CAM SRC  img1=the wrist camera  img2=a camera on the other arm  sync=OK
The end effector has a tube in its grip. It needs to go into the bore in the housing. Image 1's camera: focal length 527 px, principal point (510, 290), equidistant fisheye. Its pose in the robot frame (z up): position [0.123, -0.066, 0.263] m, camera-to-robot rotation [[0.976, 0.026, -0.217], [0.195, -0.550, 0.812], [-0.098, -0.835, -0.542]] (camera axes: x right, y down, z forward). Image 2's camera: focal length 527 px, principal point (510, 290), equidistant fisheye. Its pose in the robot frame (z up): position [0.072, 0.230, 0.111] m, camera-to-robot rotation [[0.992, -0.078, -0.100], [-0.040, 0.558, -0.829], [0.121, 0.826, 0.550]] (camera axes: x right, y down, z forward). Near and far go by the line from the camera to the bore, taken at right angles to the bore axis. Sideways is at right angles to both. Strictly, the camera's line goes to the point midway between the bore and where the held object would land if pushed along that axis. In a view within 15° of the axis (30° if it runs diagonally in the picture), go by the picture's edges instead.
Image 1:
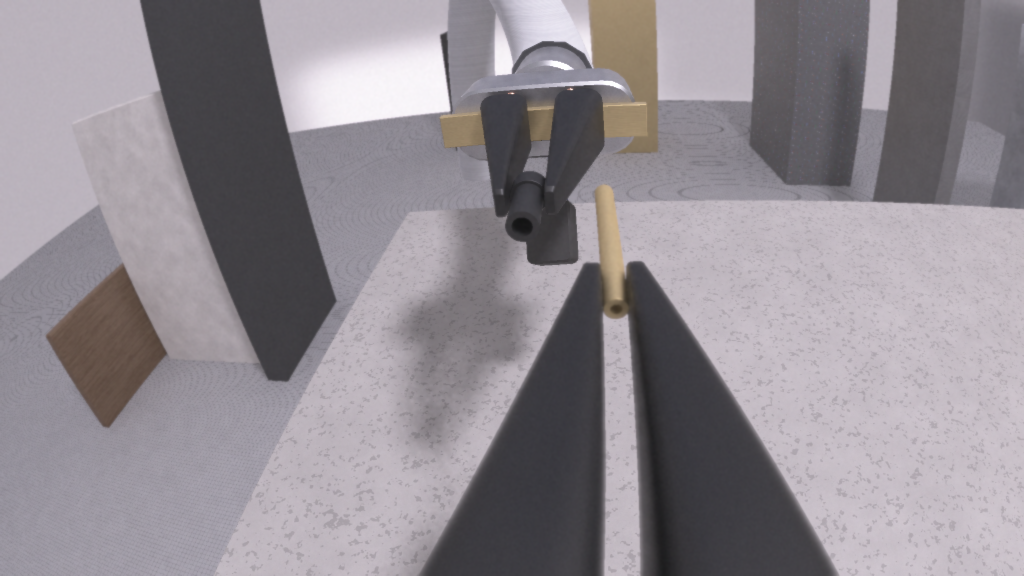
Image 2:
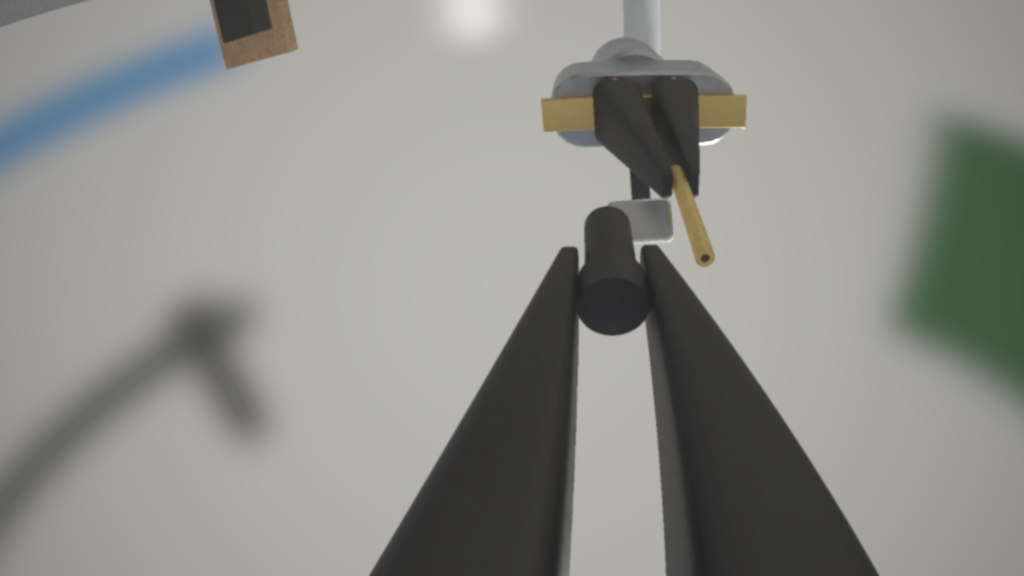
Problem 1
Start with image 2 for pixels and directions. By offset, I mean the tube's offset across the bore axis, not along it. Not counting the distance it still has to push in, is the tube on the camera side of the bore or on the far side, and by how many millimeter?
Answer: On the far side, 21.9 mm.
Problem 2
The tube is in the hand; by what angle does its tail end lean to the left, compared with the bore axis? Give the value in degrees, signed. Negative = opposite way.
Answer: -1
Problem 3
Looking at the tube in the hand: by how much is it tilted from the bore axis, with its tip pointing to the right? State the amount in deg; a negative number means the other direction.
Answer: -1
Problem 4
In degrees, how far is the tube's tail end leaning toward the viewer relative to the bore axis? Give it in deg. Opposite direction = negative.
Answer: +1
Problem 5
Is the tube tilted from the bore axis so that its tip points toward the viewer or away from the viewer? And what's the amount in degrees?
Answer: Away, 1°
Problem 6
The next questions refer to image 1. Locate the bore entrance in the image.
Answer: (522, 226)
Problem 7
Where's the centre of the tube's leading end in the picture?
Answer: (603, 193)
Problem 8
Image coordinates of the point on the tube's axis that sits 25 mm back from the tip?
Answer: (608, 229)
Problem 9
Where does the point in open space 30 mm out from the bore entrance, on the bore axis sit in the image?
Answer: (512, 270)
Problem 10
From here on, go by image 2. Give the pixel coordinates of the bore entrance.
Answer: (607, 226)
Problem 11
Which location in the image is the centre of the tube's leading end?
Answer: (705, 258)
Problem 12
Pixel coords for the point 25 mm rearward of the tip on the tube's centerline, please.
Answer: (691, 218)
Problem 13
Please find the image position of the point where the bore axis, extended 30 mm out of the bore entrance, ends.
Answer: (603, 183)
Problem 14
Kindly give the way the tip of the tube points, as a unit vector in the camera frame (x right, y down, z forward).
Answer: [-0.12, 0.59, -0.79]
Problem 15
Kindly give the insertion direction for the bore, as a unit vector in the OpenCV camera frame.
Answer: [-0.12, 0.57, -0.81]
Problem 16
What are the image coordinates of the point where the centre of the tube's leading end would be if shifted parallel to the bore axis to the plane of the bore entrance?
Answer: (709, 271)
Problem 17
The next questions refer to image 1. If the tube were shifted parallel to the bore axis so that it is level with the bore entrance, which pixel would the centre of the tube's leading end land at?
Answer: (603, 185)
